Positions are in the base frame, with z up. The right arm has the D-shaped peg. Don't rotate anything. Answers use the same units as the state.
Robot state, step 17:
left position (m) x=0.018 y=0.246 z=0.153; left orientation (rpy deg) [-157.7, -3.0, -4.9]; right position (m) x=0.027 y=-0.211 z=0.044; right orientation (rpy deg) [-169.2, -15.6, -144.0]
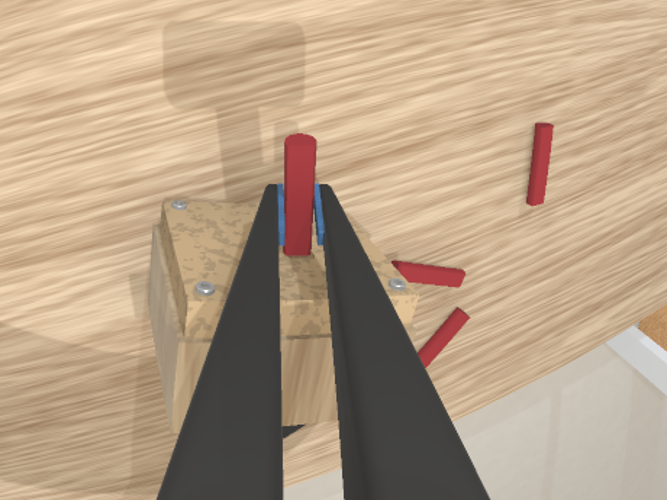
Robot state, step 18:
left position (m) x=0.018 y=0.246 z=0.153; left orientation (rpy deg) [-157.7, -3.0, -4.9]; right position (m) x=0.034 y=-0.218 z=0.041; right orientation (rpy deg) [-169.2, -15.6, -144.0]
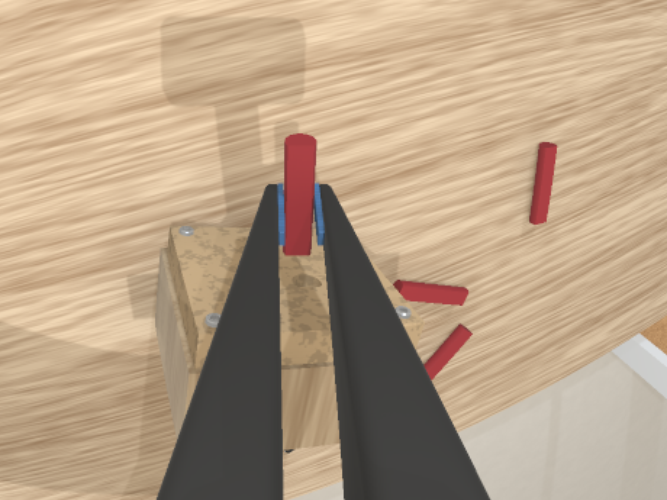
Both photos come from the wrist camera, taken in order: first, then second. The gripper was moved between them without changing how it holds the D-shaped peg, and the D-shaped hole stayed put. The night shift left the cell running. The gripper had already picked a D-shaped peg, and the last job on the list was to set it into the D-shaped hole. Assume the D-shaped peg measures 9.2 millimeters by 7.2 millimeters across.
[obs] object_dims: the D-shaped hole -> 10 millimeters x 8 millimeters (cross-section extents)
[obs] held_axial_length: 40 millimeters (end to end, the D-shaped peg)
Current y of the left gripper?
0.246

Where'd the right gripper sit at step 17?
x=0.027 y=-0.211 z=0.044
